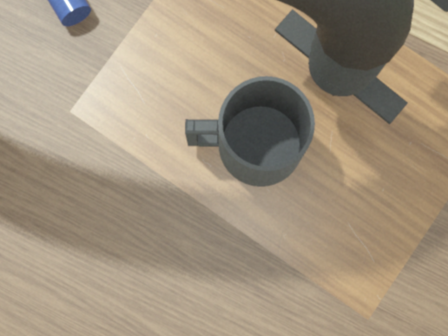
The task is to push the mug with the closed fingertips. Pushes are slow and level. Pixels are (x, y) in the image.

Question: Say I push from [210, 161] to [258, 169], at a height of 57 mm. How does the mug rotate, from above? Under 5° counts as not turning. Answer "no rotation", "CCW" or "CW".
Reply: CCW
